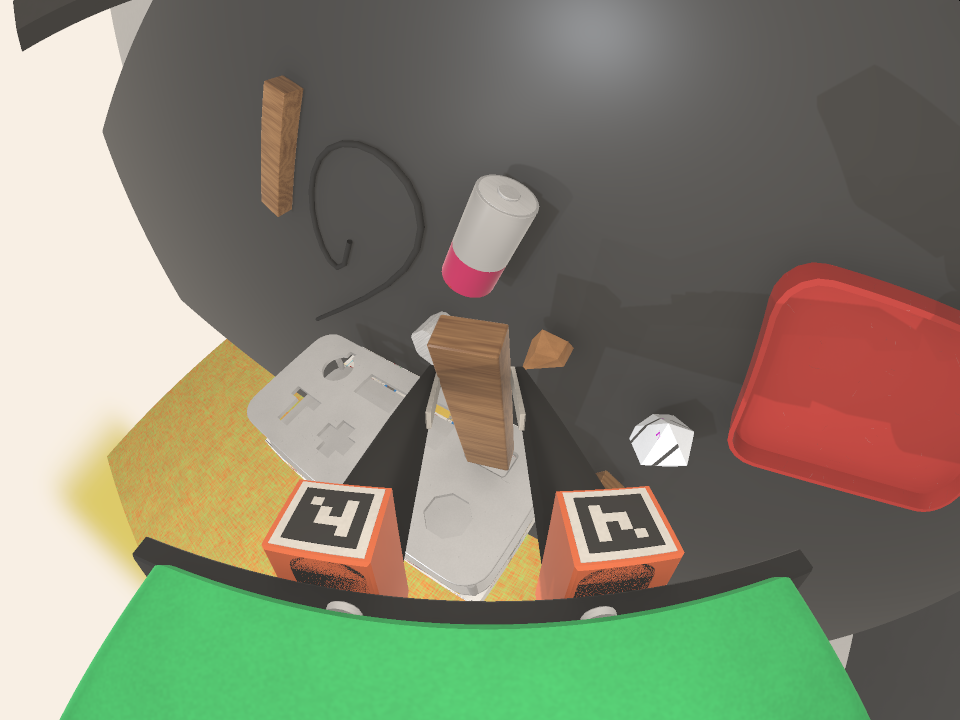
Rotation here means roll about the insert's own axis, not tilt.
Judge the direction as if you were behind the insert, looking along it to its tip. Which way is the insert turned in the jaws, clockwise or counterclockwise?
clockwise

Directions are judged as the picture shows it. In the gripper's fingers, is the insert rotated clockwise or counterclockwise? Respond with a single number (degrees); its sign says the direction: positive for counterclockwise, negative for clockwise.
-15

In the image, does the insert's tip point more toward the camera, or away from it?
away

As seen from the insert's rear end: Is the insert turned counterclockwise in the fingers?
no

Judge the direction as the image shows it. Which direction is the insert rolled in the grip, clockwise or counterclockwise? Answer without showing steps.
clockwise
